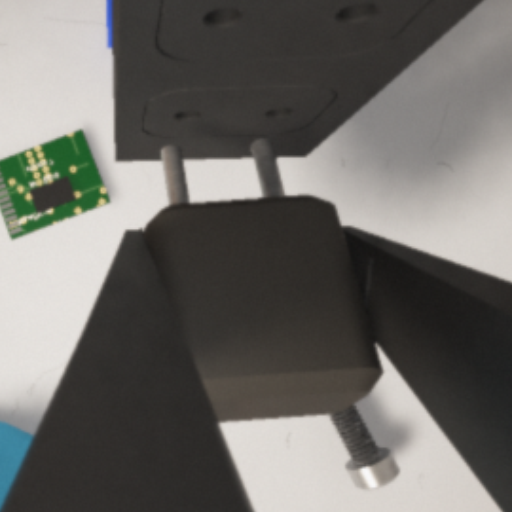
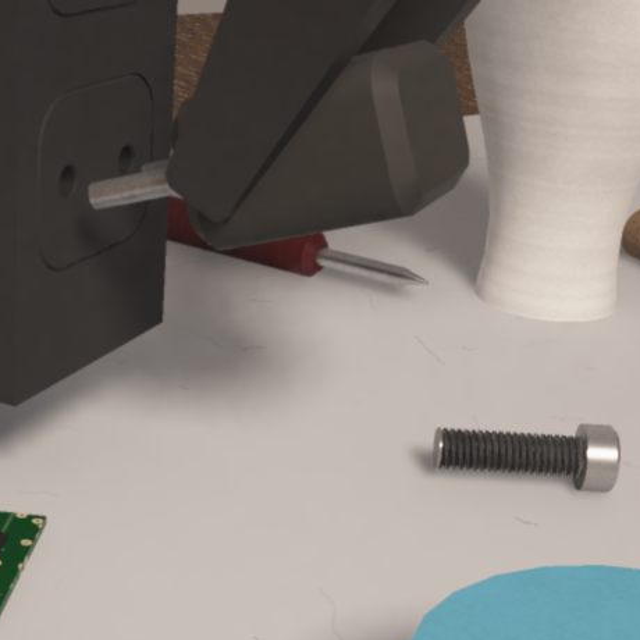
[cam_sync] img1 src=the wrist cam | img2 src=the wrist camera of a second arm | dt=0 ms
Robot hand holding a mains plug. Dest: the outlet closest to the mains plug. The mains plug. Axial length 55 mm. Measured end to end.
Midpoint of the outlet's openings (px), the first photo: [232, 114]
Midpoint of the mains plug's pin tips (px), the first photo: [215, 145]
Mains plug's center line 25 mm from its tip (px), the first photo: [237, 251]
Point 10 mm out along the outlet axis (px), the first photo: [235, 161]
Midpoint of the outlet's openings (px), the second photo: [98, 170]
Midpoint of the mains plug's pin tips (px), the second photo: [119, 186]
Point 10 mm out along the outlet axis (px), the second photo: [149, 180]
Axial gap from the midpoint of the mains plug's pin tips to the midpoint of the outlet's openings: 0.63 cm
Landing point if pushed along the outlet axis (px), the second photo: [87, 180]
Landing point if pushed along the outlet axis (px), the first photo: [214, 116]

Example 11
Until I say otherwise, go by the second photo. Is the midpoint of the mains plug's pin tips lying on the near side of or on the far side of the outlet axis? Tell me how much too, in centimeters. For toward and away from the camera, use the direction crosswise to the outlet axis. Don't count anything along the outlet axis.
0.32 cm to the near side

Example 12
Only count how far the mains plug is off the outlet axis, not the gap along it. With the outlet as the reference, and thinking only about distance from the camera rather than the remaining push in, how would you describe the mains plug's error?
Closer to the camera than the target

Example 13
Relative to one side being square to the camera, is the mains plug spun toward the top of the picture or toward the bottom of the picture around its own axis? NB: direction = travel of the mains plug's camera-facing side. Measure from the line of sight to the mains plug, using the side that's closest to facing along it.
Down

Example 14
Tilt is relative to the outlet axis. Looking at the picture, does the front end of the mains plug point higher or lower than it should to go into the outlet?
lower

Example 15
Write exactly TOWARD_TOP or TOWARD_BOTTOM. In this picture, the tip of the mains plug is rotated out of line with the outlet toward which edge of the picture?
TOWARD_BOTTOM

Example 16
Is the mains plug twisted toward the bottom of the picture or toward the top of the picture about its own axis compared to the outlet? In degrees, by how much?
2 degrees up

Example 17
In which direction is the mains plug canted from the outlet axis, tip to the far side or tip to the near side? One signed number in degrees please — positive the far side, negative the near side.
+2

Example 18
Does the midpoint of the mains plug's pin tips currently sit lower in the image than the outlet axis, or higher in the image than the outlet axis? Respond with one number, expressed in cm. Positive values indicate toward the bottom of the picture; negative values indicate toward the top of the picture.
+0.20

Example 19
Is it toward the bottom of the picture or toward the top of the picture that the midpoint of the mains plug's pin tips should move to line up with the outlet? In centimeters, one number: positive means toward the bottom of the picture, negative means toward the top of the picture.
-0.20
